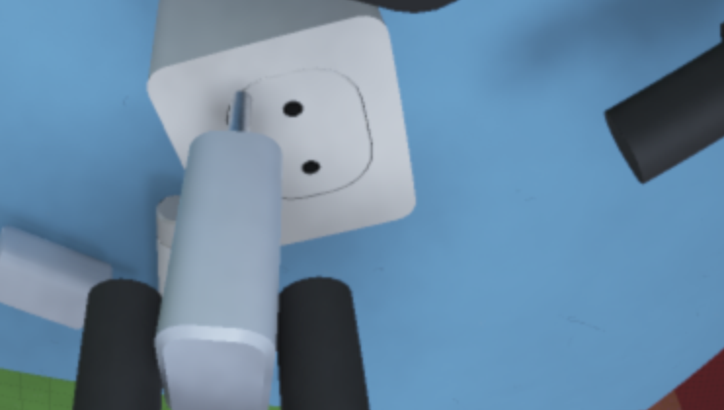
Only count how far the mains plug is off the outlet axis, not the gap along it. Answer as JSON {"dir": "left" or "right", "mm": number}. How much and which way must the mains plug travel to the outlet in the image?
{"dir": "right", "mm": 13.5}
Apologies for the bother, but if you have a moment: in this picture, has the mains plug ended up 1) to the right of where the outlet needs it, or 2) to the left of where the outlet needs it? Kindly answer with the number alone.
2
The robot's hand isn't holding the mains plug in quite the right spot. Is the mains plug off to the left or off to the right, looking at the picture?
It's off to the left.
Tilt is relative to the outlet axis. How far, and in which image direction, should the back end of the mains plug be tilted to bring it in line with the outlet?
6° to the right
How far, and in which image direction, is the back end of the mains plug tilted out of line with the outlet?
6° to the left
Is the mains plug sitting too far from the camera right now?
No
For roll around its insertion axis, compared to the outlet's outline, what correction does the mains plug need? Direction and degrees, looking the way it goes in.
Counterclockwise 17°
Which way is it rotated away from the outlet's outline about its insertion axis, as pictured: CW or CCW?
CW
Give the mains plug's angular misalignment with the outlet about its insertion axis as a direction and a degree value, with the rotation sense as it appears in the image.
clockwise 17 deg
